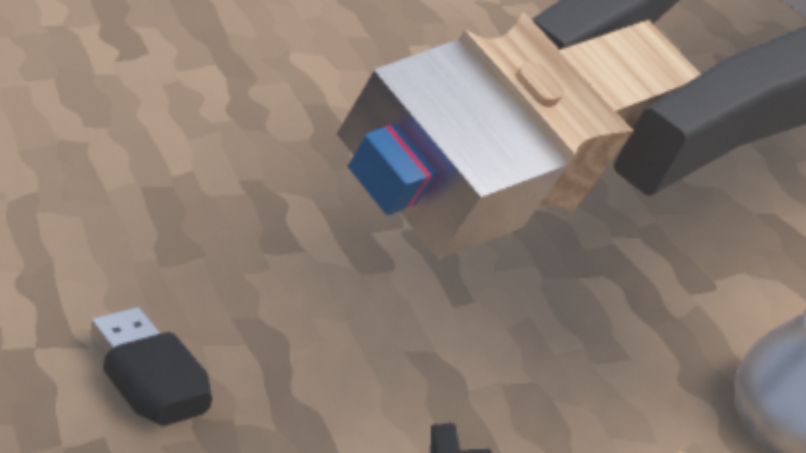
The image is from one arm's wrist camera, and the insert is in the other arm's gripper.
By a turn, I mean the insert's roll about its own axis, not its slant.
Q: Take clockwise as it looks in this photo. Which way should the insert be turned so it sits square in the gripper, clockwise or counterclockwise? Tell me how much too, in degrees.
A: Counterclockwise, 6°

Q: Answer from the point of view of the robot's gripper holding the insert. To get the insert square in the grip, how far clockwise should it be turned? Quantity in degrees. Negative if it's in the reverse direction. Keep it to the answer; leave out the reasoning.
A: 6

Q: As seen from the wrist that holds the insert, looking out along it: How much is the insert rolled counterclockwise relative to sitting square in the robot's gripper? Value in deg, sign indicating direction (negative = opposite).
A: 6
